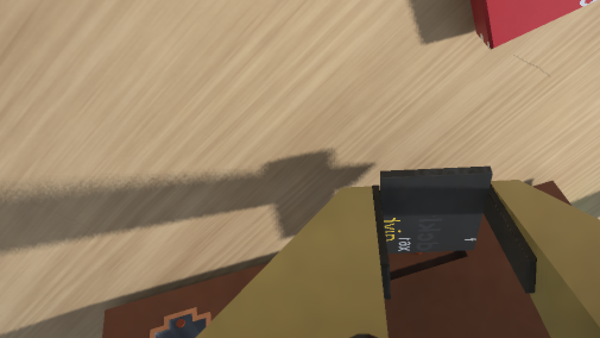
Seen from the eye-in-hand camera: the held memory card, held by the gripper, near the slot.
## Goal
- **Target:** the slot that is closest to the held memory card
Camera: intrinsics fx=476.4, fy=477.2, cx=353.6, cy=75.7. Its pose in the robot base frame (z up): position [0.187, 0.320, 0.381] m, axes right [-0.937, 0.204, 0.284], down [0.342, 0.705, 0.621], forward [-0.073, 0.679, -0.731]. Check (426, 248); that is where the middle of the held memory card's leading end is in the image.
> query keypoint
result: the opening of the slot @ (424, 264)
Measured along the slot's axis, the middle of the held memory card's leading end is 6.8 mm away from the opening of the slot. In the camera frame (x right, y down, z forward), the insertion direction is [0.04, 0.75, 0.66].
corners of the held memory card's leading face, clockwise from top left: (380, 247), (471, 242), (473, 250), (380, 254)
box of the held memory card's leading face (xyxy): [380, 242, 473, 254]
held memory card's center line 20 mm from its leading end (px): (432, 204)
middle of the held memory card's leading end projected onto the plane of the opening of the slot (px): (425, 261)
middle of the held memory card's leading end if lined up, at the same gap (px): (425, 251)

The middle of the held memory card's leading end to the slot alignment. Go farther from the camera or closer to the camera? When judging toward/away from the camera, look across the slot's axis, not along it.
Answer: closer

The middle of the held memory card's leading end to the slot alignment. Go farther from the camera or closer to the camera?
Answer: closer

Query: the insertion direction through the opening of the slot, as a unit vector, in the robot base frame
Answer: [0.18, 0.98, 0.00]

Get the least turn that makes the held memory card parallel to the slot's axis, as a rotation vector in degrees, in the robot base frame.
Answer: [0, 0, 0]

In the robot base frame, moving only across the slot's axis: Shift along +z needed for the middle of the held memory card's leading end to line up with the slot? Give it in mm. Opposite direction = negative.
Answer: +0.8

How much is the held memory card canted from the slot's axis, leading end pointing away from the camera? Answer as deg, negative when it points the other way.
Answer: 0

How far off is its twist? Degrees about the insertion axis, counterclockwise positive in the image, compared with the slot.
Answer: -15
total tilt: 0 degrees
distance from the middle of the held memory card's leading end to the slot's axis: 0.9 mm
